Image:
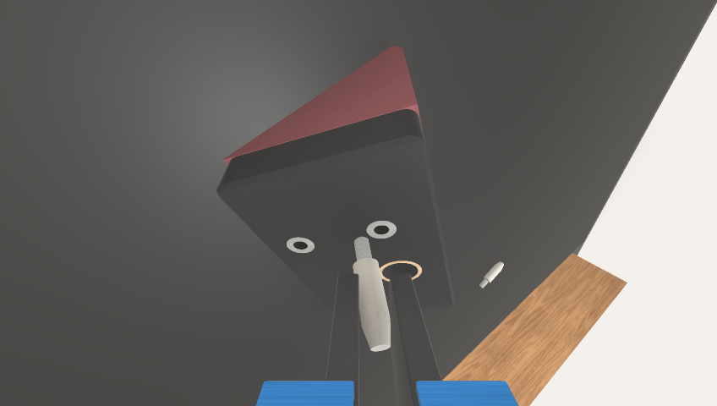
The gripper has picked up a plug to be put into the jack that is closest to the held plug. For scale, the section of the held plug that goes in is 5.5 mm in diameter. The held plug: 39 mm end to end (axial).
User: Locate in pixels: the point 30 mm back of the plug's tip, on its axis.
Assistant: [375, 318]

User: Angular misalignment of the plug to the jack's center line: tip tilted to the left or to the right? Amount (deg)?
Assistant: left, 8°

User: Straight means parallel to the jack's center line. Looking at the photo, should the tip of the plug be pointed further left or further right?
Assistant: It should be pointed further right.

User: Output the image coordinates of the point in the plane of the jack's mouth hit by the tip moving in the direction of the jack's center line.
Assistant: [360, 235]

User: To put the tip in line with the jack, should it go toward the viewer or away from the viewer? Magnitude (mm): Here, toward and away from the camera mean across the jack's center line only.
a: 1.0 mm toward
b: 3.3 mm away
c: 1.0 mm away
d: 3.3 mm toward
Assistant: d

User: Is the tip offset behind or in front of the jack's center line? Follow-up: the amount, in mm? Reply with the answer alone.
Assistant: behind, 3.3 mm

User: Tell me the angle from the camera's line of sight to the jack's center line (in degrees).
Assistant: 53°

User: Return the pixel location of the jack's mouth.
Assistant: [381, 229]

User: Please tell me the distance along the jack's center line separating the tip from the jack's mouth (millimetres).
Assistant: 1.7 mm

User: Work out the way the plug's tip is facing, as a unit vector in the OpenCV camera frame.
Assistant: [-0.14, -0.73, 0.66]

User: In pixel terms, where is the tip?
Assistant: [360, 239]
